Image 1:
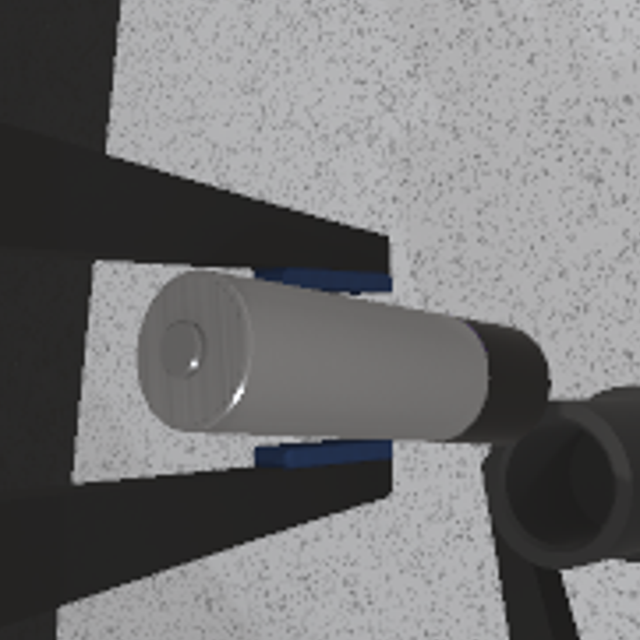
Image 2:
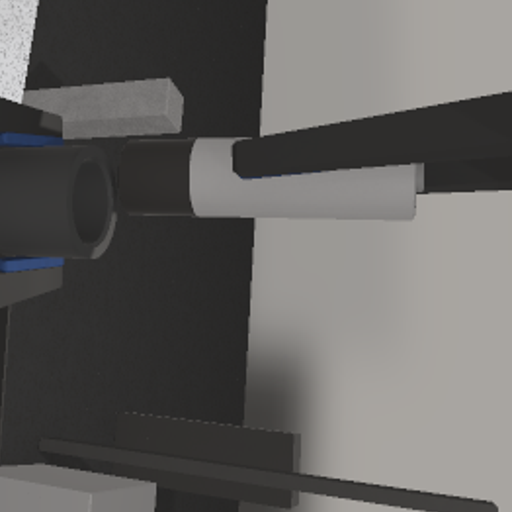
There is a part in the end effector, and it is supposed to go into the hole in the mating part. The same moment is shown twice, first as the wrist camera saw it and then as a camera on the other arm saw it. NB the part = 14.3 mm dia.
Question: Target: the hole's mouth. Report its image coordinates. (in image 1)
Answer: (555, 484)
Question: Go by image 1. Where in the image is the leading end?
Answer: (500, 385)
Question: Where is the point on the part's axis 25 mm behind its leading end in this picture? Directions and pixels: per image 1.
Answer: (370, 370)
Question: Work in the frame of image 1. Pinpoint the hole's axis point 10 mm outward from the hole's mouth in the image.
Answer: (510, 491)
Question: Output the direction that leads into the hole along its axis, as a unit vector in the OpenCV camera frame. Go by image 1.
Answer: [0.56, 0.03, 0.83]
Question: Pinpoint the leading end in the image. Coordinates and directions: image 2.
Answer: (129, 177)
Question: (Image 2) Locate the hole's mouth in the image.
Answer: (93, 202)
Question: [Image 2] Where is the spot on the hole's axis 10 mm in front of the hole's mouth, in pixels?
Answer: (146, 202)
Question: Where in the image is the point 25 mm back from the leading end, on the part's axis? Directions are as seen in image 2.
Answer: (261, 177)
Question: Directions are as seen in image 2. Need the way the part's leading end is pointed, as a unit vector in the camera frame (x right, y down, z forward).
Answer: [-0.94, -0.01, 0.35]
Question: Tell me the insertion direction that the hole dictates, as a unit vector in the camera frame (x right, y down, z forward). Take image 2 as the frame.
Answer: [-0.91, 0.00, 0.42]
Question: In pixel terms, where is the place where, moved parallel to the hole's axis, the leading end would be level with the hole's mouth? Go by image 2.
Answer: (122, 177)
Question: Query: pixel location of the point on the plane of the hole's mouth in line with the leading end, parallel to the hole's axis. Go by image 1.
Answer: (507, 385)
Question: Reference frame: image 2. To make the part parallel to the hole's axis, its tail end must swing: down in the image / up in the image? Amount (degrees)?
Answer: 1° up
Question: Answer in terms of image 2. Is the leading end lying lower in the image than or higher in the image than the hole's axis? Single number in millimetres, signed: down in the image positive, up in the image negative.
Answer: -4.5
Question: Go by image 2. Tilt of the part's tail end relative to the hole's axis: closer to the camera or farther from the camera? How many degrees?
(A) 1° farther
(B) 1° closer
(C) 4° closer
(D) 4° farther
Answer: D
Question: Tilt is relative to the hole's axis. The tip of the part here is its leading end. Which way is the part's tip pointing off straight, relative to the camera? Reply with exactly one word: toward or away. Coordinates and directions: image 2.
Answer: toward
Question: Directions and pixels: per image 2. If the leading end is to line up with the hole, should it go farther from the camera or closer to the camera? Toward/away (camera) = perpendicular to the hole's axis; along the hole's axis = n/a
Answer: Closer
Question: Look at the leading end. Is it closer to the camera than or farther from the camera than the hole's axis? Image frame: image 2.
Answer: Farther
